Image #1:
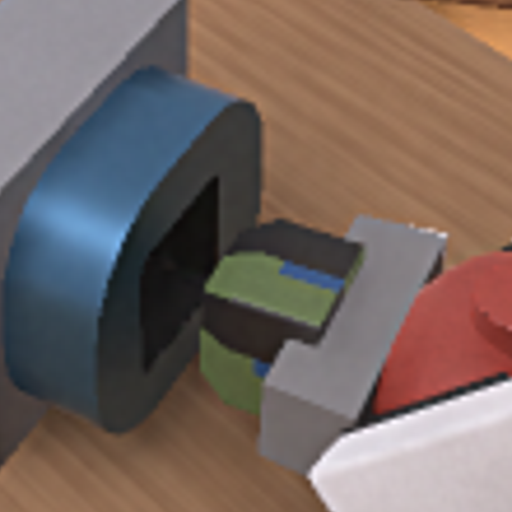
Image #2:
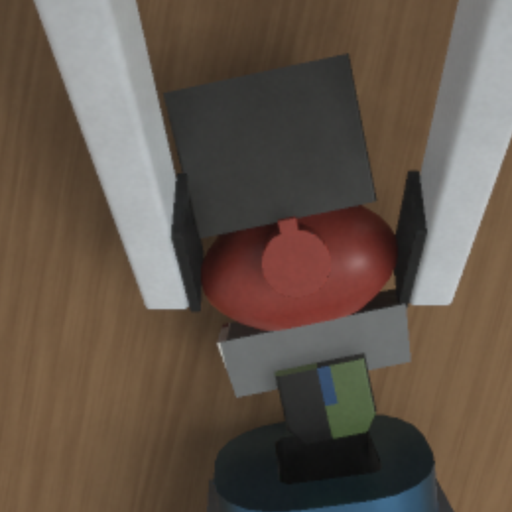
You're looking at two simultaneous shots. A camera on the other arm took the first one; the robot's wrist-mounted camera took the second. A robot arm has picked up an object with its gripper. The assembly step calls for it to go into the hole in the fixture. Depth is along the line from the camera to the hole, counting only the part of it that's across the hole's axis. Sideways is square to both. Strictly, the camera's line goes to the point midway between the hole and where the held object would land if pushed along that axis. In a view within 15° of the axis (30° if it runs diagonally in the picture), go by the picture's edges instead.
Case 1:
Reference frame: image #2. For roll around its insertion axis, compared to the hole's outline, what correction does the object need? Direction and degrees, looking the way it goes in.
Counterclockwise 4°
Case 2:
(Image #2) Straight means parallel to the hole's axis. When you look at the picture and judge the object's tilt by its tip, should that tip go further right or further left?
The tip should go further left.
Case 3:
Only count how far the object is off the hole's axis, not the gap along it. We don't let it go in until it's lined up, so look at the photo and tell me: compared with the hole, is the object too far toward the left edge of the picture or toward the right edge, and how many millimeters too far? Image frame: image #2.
Toward the right edge, 1.8 mm
